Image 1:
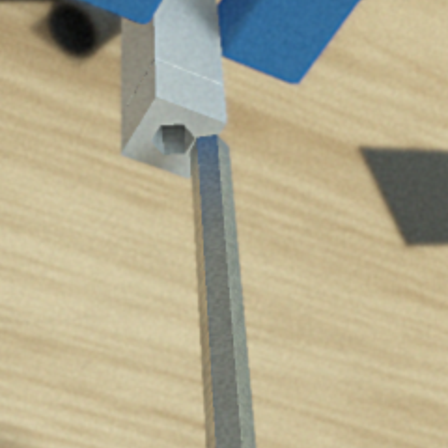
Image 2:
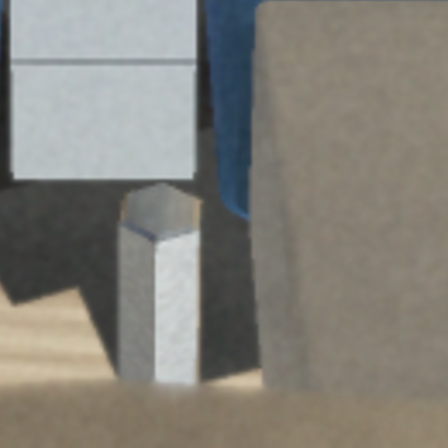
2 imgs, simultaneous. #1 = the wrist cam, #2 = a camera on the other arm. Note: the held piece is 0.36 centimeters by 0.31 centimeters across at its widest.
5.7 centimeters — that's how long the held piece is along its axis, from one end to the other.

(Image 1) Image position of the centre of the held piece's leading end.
(209, 147)
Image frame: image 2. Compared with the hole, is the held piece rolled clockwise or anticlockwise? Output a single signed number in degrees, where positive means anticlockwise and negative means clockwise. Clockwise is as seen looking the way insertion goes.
6.9
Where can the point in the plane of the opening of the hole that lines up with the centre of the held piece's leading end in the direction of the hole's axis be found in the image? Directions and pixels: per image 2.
(160, 157)
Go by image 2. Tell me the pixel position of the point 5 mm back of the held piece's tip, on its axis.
(159, 308)
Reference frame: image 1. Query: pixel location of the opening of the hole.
(173, 139)
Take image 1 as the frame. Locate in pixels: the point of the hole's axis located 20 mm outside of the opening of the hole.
(179, 305)
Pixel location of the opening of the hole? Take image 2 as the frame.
(103, 116)
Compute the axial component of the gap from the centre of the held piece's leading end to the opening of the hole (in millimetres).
2
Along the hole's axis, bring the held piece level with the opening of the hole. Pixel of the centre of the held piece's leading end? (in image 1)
(208, 128)
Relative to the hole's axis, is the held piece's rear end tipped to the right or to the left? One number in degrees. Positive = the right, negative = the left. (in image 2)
0.1
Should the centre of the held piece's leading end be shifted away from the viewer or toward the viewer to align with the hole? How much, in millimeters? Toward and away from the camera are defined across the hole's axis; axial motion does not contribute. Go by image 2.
3 mm away
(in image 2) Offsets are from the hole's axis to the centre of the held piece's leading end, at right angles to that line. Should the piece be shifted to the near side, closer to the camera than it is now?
No
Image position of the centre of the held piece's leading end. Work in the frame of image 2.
(160, 208)
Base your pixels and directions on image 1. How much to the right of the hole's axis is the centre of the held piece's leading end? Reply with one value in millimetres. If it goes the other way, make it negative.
3
